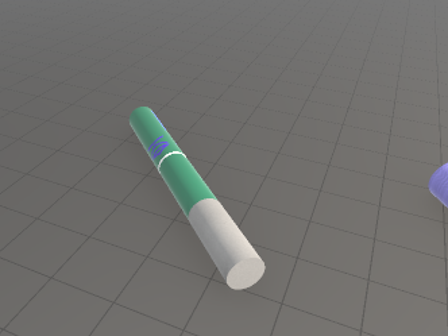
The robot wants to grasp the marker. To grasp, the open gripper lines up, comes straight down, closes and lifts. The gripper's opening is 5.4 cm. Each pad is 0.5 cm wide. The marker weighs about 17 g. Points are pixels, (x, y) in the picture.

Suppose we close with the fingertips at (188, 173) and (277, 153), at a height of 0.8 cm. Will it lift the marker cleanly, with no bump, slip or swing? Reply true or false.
false
